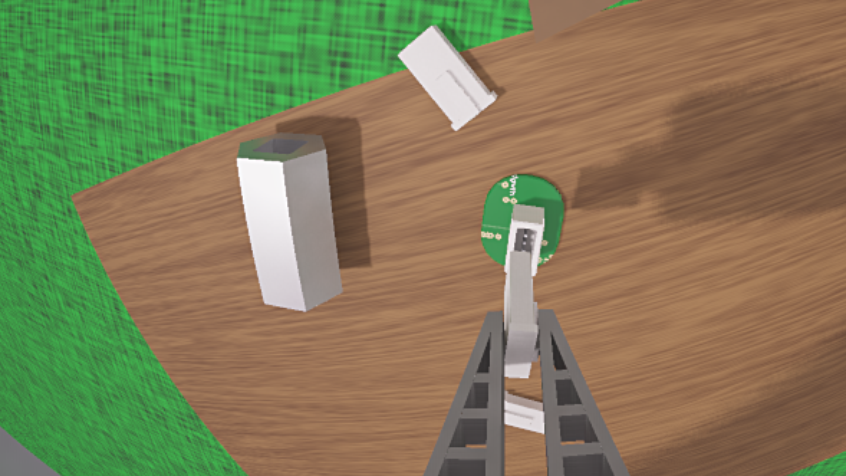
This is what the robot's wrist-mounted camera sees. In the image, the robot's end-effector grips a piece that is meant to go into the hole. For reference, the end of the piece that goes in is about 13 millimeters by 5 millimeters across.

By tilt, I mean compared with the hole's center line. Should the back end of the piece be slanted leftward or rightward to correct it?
It should be slanted leftward.
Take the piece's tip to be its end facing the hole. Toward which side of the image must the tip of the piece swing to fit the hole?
Right
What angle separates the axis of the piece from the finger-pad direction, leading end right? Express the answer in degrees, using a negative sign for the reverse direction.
0
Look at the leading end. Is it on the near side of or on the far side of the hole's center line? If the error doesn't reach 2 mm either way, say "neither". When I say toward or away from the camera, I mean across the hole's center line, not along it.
Near side
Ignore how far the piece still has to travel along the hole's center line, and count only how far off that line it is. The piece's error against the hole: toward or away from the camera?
Toward
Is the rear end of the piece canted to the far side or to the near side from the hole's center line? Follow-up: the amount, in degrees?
7° to the far side
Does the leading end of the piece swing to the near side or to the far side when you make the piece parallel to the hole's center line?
Far side
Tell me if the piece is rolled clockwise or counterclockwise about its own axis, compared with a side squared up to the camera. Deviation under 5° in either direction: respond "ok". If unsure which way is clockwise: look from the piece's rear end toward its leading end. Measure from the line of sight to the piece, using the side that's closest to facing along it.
Clockwise
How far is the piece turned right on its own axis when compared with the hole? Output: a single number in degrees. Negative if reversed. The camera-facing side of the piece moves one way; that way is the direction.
-1
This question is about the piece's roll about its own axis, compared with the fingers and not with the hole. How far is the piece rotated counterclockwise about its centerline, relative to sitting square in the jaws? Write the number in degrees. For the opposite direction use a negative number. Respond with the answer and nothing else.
-9
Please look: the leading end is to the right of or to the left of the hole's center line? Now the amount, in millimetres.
1 mm left
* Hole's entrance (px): [523, 249]
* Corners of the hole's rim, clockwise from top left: [516, 227], [537, 229], [530, 271], [510, 268]
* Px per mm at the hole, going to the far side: 3.0
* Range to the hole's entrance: 14.1 cm
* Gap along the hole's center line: 21 mm
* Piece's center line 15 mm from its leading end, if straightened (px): [514, 308]
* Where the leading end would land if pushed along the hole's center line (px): [520, 232]
